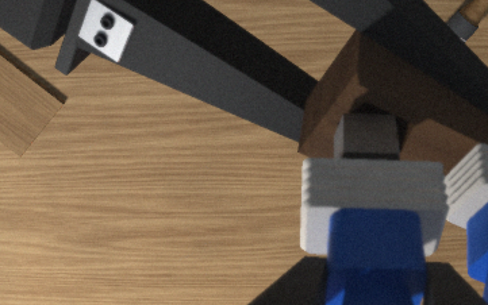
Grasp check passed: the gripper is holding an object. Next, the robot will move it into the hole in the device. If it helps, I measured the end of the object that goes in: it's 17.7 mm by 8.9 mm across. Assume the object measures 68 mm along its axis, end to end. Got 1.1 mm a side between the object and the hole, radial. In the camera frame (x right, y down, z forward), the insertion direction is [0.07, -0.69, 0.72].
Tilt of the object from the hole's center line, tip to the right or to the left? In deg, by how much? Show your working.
Tip at (367, 125)
50 mm back along its center line: (375, 284)
If it were straight, that would be at (357, 278)
The difference has a component of 18.2 px to the right
At about 4.5 px/mm, that's 18.2 / 4.5 = 4.0 mm
Its rear end leans asin(4.0 / 50) = 5° that way, so its tip points to the left
Answer: Left, 5°
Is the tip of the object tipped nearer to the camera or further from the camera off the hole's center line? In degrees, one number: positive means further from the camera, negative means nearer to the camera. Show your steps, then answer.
If it were straight, the object would be seen about 43° from end-on
It's seen about 45° from end-on
Its rear end leans 45 - 43 = 2° further from the camera, so its tip points nearer to the camera
Answer: -2
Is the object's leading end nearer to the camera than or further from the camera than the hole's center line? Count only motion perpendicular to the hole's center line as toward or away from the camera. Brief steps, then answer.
Tip at (367, 125), hole at (379, 126)
Gap along the axis ≈ 1.6 mm
Pushed straight in, it lands at (367, 121)
Its miss has a component of 4.3 px nearer to the camera
Scale that way ≈ 2.71 px/mm
Offset = 4.3 / 2.71 = 1.6 mm
Answer: Nearer
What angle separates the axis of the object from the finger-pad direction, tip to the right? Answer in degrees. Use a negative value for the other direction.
-5
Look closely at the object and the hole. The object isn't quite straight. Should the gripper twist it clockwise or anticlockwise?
clockwise
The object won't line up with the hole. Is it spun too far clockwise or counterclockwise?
It's spun 25° too far counterclockwise.
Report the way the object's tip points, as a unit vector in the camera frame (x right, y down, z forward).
[-0.01, -0.73, 0.69]
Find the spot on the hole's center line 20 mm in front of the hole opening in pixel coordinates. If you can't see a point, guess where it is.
(377, 180)
